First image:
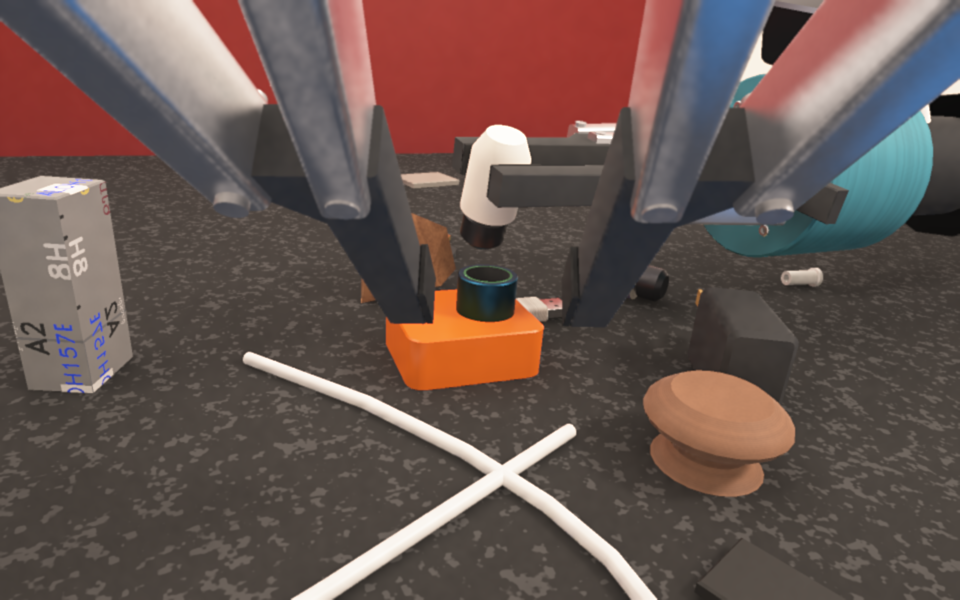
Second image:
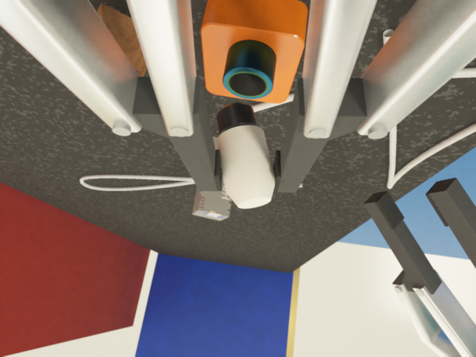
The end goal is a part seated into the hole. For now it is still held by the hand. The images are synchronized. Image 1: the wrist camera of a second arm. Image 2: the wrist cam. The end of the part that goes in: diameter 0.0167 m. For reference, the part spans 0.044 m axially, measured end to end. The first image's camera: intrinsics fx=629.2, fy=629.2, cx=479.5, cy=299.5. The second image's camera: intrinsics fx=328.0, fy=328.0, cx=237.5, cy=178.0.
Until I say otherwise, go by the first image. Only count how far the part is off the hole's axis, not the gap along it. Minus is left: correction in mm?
4 mm
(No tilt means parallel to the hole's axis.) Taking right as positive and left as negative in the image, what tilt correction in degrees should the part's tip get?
8°
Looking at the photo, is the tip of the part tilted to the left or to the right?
To the left.
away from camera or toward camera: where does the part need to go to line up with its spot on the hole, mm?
toward camera, 3 mm
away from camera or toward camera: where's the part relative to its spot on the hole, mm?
away from camera, 3 mm
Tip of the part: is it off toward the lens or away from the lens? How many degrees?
Away from the lens, 18°
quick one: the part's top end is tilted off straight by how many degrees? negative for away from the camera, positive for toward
+18°
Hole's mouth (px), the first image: (488, 274)
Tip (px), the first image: (480, 240)
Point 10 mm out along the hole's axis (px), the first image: (489, 249)
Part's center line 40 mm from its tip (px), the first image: (504, 144)
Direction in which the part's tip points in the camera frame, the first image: [-0.20, 0.75, 0.63]
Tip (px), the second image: (234, 109)
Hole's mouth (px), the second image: (247, 85)
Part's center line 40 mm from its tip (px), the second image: (252, 194)
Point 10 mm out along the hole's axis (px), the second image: (244, 104)
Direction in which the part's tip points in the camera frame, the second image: [-0.19, -0.92, 0.34]
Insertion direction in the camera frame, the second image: [0.15, -0.93, 0.33]
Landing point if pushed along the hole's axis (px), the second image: (238, 86)
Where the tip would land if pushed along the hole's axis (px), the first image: (478, 270)
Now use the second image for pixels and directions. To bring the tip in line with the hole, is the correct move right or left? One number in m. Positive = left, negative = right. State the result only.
-0.004
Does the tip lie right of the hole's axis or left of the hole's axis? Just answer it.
Left
